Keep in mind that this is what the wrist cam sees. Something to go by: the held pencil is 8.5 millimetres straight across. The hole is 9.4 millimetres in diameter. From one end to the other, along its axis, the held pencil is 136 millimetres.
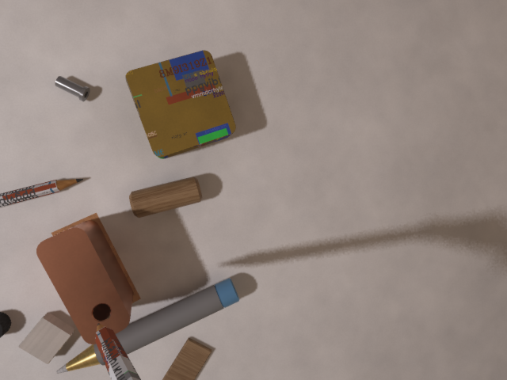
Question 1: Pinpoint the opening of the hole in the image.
(101, 312)
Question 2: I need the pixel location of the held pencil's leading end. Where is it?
(98, 323)
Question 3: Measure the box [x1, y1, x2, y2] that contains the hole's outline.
[92, 304, 110, 320]
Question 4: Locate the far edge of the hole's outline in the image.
(98, 320)
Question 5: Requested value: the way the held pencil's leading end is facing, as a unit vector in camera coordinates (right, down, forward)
[-0.55, -0.01, 0.83]
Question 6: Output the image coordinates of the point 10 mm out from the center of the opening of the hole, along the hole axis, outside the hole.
(99, 319)
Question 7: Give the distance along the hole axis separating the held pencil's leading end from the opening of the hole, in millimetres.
18 mm
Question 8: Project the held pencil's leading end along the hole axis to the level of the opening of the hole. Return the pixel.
(103, 311)
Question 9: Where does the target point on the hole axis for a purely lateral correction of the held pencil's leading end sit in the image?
(97, 324)
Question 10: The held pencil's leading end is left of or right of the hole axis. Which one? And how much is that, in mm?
Right, 1 mm
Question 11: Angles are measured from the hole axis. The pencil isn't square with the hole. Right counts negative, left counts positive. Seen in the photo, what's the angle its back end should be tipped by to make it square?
15°
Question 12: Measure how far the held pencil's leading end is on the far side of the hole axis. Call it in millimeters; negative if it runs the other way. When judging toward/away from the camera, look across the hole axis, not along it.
0
